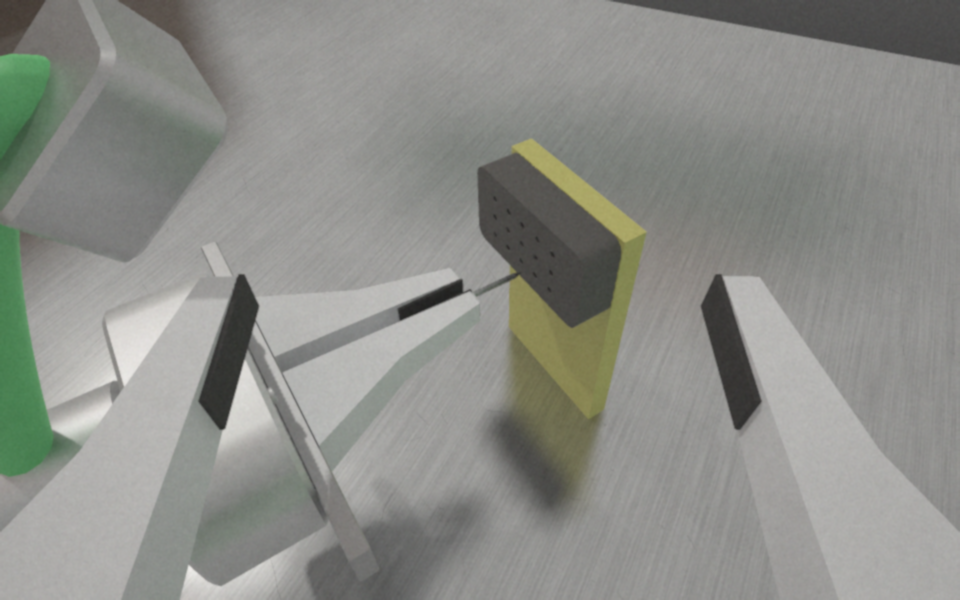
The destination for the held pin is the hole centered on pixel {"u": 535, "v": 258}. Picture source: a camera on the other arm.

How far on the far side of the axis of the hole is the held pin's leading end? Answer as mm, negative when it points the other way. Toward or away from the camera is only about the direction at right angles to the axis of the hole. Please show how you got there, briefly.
Tip at [521, 272], hole at [535, 258]
Gap along the axis ≈ 6.4 mm
Pushed straight in, it lands at [535, 265]
Its miss has a component of 3.7 px away from the camera
Scale that way ≈ 1.16 px/mm
Offset = 3.7 / 1.16 = 3.2 mm
Answer: 3.2
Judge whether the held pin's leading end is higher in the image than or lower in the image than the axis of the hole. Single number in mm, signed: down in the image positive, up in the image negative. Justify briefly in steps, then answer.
Tip at [521, 272], hole at [535, 258]
Gap along the axis ≈ 6.4 mm
Pushed straight in, it lands at [535, 265]
Its miss has a component of 6.6 px down in the image
Scale that way ≈ 2.63 px/mm
Offset = 6.6 / 2.63 = 2.5 mm
Answer: 2.5
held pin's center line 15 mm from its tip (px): [488, 287]
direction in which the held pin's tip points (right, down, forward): [0.83, -0.40, 0.38]
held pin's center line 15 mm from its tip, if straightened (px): [488, 288]
